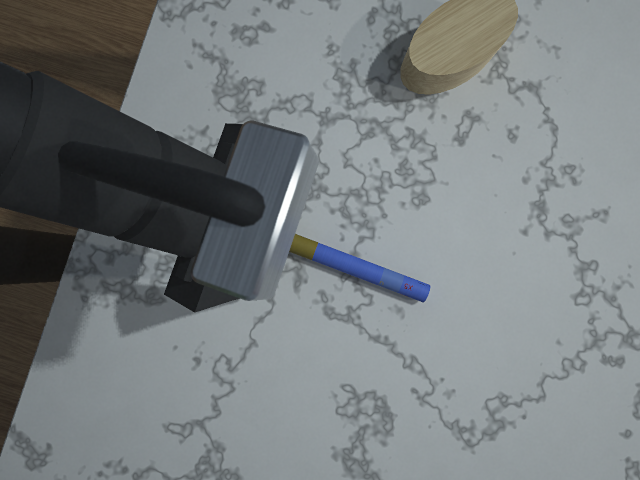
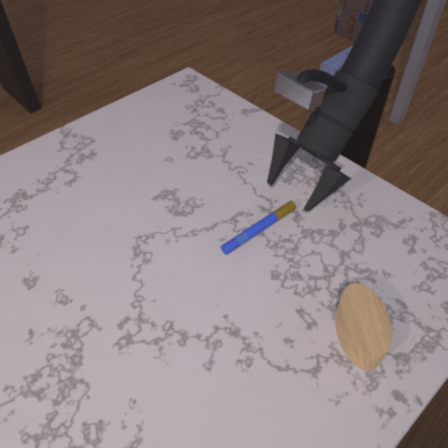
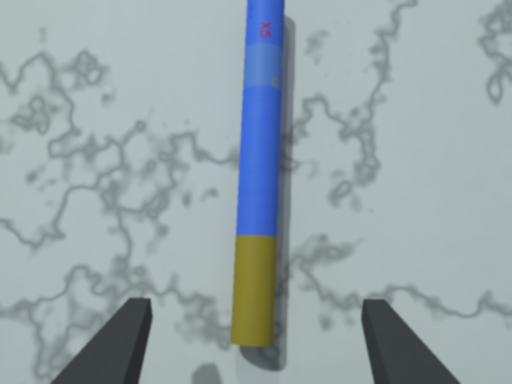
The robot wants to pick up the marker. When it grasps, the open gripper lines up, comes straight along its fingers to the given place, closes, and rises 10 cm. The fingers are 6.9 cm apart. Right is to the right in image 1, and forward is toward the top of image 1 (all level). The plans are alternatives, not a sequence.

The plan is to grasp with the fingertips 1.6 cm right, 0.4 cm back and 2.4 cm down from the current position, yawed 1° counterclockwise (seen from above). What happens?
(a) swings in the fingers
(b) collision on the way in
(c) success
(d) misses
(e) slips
c

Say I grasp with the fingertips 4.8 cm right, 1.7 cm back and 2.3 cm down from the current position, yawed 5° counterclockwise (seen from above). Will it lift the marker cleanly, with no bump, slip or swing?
Yes.

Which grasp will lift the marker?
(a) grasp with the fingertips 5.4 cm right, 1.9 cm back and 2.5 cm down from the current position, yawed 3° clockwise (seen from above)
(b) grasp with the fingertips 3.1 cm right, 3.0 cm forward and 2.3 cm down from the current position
(a)

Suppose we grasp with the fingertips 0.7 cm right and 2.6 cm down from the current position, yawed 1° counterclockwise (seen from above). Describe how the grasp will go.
It's held firmly, and lifts cleanly.

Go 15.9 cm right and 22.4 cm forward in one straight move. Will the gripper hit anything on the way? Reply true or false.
true

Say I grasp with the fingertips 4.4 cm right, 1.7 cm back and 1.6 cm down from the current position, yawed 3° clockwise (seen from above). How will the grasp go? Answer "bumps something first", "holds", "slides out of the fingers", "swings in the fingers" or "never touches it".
slides out of the fingers

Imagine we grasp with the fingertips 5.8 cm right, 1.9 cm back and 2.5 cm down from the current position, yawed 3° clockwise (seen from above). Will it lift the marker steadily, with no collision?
Yes.

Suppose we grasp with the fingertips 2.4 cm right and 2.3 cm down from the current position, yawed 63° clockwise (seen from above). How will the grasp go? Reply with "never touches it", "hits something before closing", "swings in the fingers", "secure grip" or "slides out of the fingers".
hits something before closing

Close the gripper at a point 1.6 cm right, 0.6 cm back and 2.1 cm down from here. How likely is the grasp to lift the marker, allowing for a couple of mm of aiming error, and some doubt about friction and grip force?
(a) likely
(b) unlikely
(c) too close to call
c

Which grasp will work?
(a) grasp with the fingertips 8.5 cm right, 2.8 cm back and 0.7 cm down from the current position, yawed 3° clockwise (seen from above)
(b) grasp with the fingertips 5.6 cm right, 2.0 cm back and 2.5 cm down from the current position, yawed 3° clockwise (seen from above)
(b)
